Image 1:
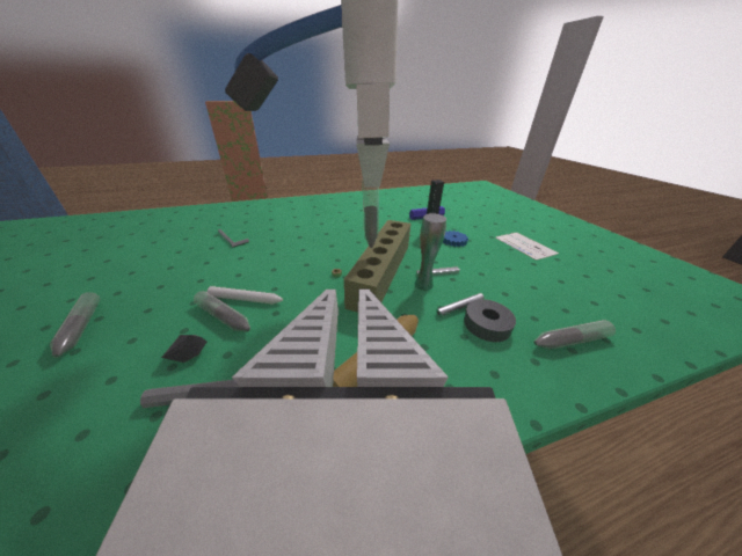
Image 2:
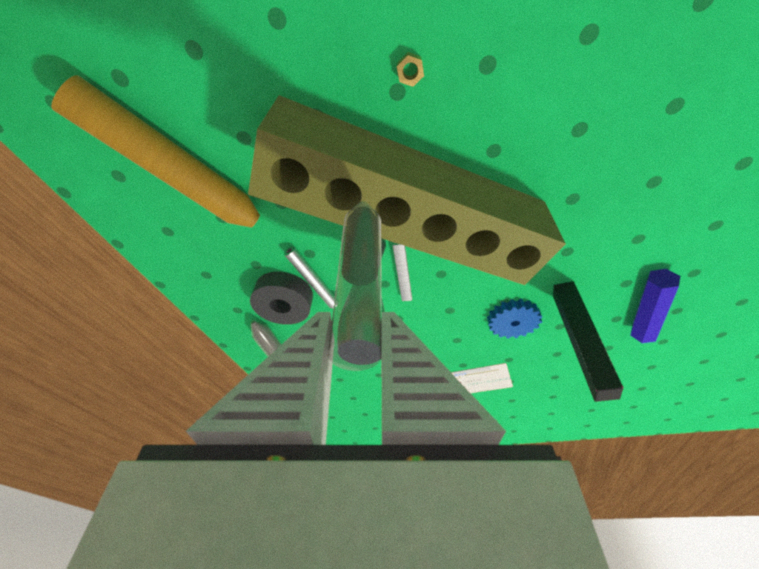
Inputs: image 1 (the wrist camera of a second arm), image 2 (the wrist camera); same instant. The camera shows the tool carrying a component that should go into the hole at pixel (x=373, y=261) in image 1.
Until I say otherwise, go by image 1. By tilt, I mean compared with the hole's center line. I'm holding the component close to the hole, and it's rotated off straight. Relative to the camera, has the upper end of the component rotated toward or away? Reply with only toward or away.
away

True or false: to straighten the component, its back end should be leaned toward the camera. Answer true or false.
true

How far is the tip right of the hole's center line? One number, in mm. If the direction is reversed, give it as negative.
-3.0

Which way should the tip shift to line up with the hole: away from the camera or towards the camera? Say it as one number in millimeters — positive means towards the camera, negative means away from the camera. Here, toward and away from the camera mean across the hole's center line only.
11.9

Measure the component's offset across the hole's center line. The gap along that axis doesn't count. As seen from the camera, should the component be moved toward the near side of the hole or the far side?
near

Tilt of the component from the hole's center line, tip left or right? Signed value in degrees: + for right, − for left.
2

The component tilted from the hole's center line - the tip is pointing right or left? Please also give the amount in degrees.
Right, 2°
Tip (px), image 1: [371, 247]
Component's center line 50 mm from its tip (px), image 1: [370, 209]
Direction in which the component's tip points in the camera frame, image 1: [0.03, 0.85, 0.52]
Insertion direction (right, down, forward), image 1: [-0.01, 0.83, 0.56]
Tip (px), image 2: [363, 204]
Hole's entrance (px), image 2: [343, 194]
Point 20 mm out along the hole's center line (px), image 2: [339, 216]
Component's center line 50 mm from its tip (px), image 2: [359, 268]
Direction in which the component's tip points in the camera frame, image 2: [0.00, -0.69, 0.72]
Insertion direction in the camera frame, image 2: [0.04, -0.72, 0.69]
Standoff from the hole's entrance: 12.6 mm
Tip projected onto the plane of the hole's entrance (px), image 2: [365, 191]
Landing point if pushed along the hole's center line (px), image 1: [371, 256]
